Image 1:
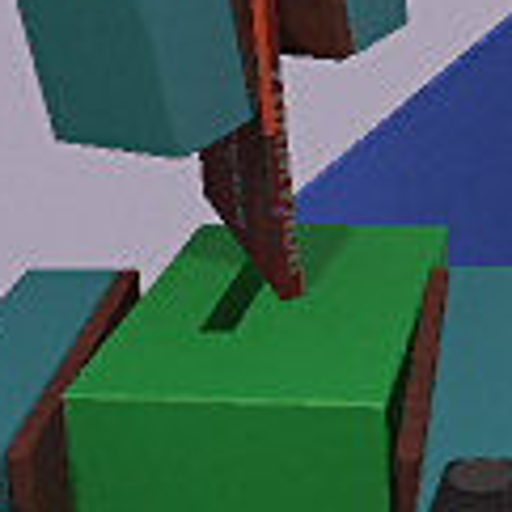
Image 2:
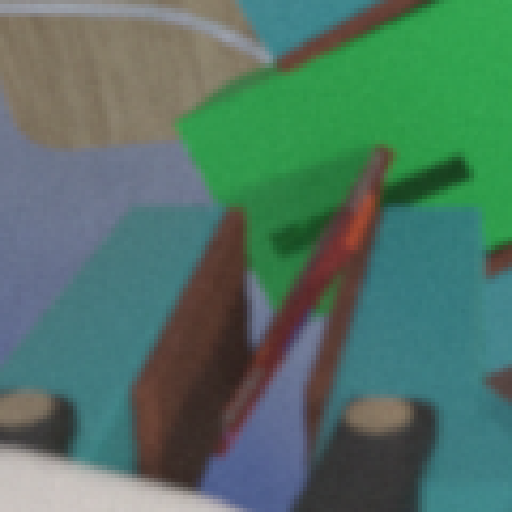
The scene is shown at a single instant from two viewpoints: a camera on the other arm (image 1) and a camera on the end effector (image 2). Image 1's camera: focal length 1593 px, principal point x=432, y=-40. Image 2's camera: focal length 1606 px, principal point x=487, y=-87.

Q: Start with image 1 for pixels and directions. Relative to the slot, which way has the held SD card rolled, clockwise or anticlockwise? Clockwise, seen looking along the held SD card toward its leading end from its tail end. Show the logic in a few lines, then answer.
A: Across its leading end, its midline runs from x=240, y=247 to x=259, y=241
Matched to the slot, that would run from x=239, y=244 to x=260, y=244
So it's rolled about 32° anticlockwise
Final answer: anticlockwise
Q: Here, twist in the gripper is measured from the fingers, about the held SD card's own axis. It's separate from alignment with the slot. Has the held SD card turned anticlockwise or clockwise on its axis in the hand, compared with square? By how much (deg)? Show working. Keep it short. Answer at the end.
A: Across its leading end, its midline runs from x=240, y=247 to x=259, y=241
Square in the fingers, that would run from x=243, y=249 to x=256, y=239
So it's rolled about 32° clockwise
Final answer: 32° clockwise
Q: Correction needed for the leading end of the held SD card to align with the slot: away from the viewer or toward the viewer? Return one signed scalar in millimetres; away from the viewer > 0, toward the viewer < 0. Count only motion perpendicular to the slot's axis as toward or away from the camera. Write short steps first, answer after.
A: Image 1: leading end at x=250, y=244, slot at x=249, y=280
Image 2: leading end at x=332, y=236, slot at x=369, y=207
Let g be the gap along the axis, d the offset away from image 1's camera, and s the offset to the right in image 1
s ≈ 0.2 mm
In image 1 it looks 3.5 mm out along the axis: 0.94 g + 0.35 d = 3.5
In image 2 it looks 5.0 mm out along the axis: 0.46 g + 0.87 d - 0.18 s = 5.0
Solving: g = 2.0 mm, d = 4.8 mm
Final answer: -4.8
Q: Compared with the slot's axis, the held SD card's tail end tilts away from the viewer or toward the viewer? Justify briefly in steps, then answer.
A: If it were straight, the held SD card would be seen about 71° from end-on
It's seen about 61° from end-on
Its tail end leans 71 - 61 = 10° toward the viewer, so its leading end points away from the viewer
Final answer: toward
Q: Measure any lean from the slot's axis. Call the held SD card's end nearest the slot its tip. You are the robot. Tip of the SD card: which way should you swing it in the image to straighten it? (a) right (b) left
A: b
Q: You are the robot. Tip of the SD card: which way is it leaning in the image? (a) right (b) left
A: a
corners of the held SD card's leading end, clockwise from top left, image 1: x=204, y=197, x=222, y=192, x=302, y=297, x=281, y=303
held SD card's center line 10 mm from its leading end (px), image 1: x=240, y=154
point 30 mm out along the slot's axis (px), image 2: x=276, y=326
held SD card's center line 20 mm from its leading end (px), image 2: x=301, y=301
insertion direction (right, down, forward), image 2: [0.21, -0.19, 0.96]
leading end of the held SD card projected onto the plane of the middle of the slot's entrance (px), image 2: x=338, y=229
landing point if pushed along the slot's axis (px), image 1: x=251, y=263
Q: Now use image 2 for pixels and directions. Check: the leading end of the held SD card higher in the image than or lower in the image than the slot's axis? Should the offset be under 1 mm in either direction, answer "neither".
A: lower
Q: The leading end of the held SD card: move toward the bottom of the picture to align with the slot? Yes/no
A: no
